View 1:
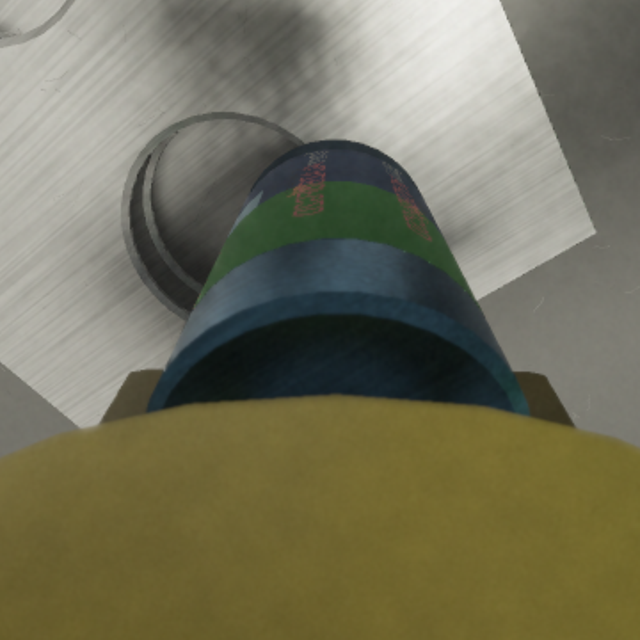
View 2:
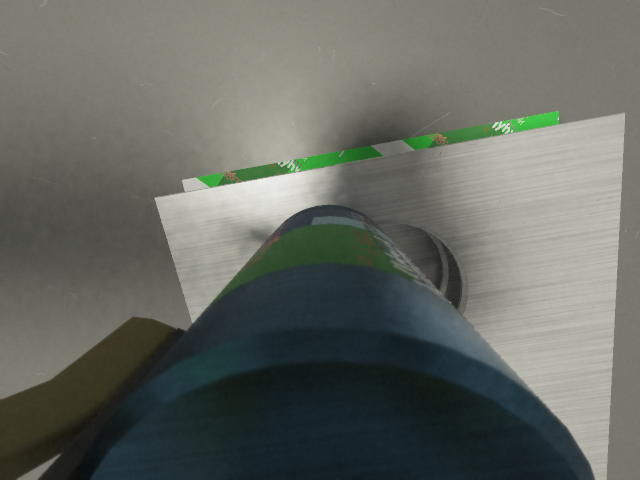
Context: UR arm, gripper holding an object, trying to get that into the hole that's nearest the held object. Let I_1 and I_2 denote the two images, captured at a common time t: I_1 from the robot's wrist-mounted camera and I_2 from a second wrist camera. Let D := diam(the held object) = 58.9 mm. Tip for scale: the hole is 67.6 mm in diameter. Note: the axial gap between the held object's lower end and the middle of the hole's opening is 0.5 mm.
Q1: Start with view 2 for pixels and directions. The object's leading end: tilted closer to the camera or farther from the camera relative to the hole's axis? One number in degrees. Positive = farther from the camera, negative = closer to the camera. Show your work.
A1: Leading end at (328, 269)
50 mm back along its center line: (329, 325)
If it were straight, that would be at (330, 326)
The difference has a component of 1.8 px closer to the camera
At about 3.18 px/mm, that's 1.8 / 3.18 = 0.6 mm
Its rear end leans asin(0.6 / 50) = 1° that way, so its leading end points farther from the camera
Final answer: 1
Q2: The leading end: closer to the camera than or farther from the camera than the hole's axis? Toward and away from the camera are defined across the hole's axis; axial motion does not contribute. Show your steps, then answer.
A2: View 2: leading end at (328, 269), hole at (390, 296)
View 1: leading end at (334, 239), hole at (236, 238)
Let g be the gap along the axis, d the offset away from view 2's camera, and s the offset to the right in view 2
s ≈ -23.1 mm
In view 2 it looks -21.8 mm out along the axis: 0.45 g + 0.88 d + 0.16 s = -21.8
In view 1 it looks -14.2 mm out along the axis: 0.36 g - 0.29 d + 0.89 s = -14.2
Solving: g = 0.8 mm, d = -21.0 mm
Final answer: Closer
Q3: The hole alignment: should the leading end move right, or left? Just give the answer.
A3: Right
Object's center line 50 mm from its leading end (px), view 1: (335, 310)
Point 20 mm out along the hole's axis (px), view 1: (224, 261)
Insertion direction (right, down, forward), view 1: [0.01, -0.56, 0.83]
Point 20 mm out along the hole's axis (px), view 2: (400, 317)
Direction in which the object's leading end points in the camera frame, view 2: [0.02, -0.22, 0.98]
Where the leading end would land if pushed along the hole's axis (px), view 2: (328, 269)
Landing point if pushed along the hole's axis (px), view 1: (334, 239)
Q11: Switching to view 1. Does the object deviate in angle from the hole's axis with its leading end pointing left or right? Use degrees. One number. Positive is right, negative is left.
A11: -1
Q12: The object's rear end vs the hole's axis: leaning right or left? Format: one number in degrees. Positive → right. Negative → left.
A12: 1
